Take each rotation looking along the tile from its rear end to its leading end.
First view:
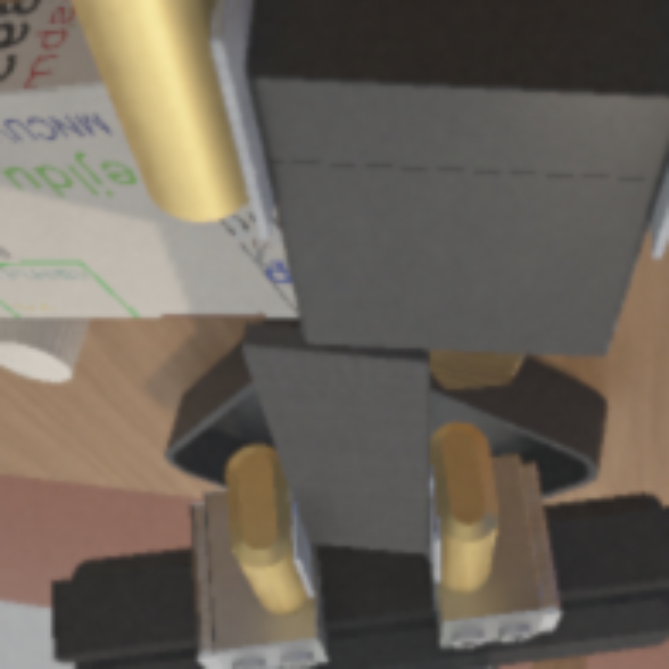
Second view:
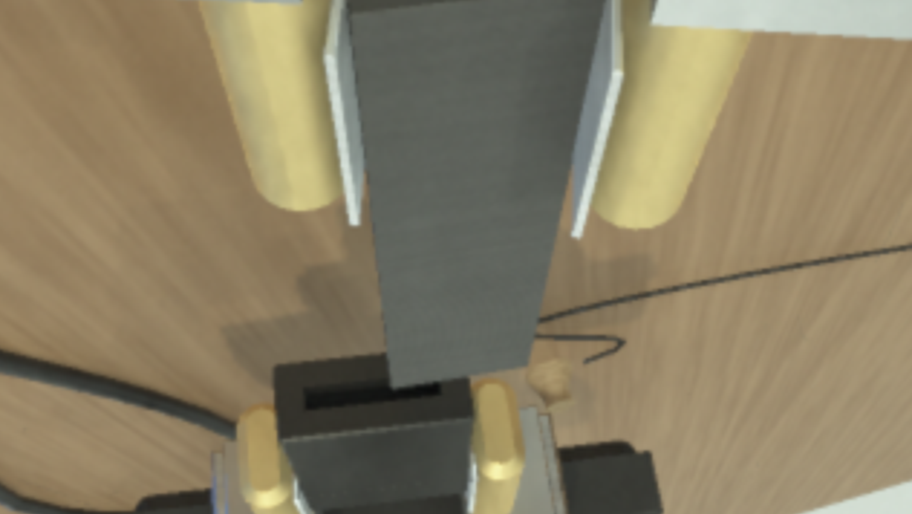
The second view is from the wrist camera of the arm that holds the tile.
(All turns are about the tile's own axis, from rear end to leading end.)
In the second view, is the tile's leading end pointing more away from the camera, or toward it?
away
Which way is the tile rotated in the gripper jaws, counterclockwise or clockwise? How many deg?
13 degrees counterclockwise
